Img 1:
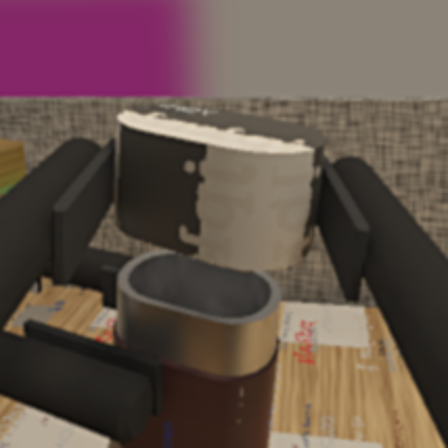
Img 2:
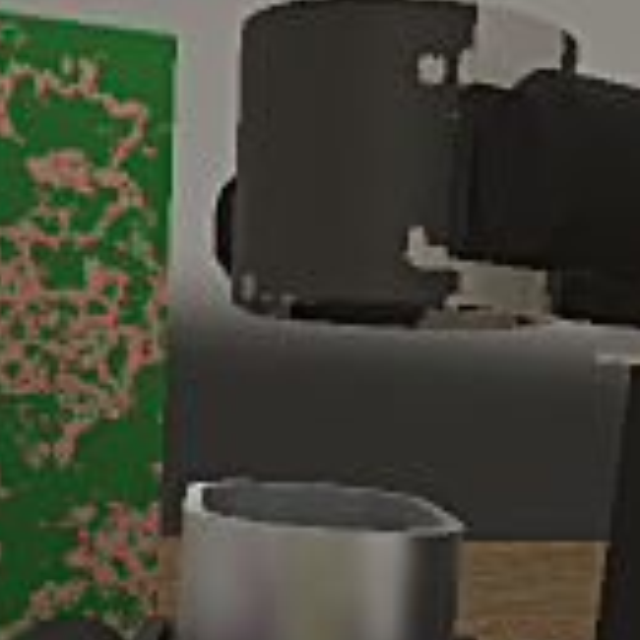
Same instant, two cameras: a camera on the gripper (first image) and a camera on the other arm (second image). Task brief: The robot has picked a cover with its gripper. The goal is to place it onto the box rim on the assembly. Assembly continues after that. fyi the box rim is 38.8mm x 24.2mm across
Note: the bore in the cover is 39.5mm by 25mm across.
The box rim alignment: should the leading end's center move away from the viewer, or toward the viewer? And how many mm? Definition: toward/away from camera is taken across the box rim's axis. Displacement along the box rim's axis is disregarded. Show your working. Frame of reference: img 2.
Img 2: leading end at (391, 318), box rim at (317, 503)
Img 1: leading end at (212, 227), box rim at (199, 282)
Let g be the gap along the axis, d the offset away from img 2's camera, and s the offset to the right in img 2
s ≈ 5.7 mm
In img 2 it looks 18.1 mm out along the axis: 0.99 g + 0.11 d = 18.1
In img 1 it looks 1.8 mm across the axis (right is positive): 0.89 d - 0.45 s = 1.8
Solving: g = 17.7 mm, d = 4.9 mm
Answer: 4.9 mm toward
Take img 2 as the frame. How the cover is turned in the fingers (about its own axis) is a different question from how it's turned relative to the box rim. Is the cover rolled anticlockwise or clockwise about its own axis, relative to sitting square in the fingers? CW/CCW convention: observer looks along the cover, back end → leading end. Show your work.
Across its leading end, its midline runs from (240, 309) to (541, 327)
Square in the fingers, that would run from (249, 306) to (518, 328)
So it's rolled about 25° clockwise
Answer: clockwise
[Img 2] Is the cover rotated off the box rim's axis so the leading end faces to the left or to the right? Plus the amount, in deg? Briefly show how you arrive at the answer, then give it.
Leading end at (391, 318)
20 mm back along its center line: (403, 99)
If it were straight, that would be at (408, 99)
The difference has a component of 4.7 px to the left
At about 10.77 px/mm, that's 4.7 / 10.77 = 0.4 mm
Its back end leans asin(0.4 / 20) = 1° that way, so its leading end points to the right
Answer: 1° right
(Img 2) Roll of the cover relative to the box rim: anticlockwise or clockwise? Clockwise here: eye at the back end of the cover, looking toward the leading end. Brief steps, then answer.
Across its leading end, its midline runs from (240, 309) to (541, 327)
Matched to the box rim, that would run from (239, 308) to (537, 327)
So it's rolled about 6° clockwise
Answer: clockwise
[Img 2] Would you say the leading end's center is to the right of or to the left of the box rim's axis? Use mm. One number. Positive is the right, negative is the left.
5.7
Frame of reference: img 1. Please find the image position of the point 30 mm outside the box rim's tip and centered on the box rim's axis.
(208, 161)
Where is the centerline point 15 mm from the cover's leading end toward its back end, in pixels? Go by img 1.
(217, 160)
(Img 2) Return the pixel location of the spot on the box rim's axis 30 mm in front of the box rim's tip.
(340, 171)
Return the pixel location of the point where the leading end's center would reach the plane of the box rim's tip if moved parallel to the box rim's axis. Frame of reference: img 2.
(377, 502)
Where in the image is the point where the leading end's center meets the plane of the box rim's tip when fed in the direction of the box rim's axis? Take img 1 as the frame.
(206, 301)
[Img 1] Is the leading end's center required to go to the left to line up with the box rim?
yes
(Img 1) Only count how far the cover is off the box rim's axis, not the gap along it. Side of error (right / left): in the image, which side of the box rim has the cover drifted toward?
Right
